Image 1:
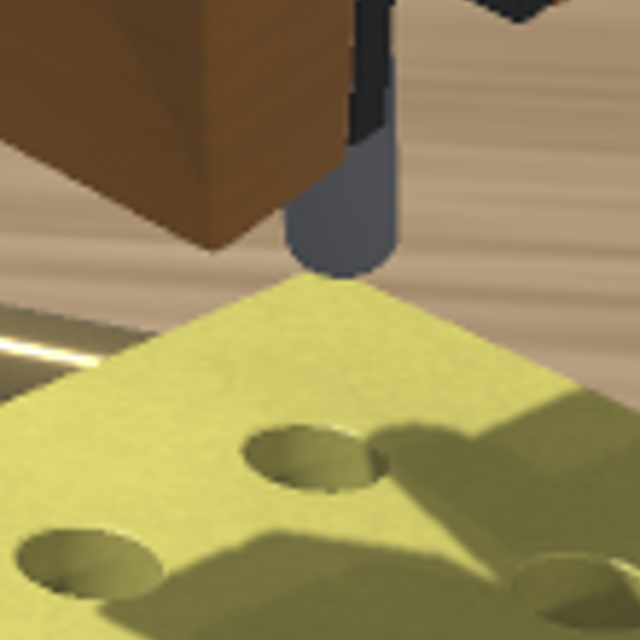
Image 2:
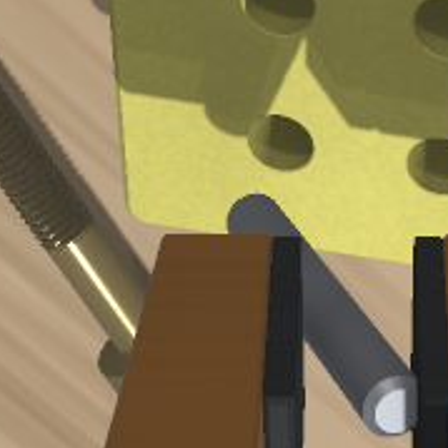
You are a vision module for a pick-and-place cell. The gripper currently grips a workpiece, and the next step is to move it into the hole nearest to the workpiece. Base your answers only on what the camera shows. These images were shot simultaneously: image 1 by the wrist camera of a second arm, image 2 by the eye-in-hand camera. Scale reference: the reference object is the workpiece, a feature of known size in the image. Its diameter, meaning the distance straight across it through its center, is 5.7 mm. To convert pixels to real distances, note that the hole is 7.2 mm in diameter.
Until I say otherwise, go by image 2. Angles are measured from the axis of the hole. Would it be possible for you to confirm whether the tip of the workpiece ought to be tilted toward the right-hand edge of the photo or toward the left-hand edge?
It ought to be tilted toward the right-hand edge.

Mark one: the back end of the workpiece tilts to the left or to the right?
right

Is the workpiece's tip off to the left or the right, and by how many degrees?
The left, 24°

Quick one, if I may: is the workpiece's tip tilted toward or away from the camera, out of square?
Away

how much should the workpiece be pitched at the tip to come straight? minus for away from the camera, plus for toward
+26°
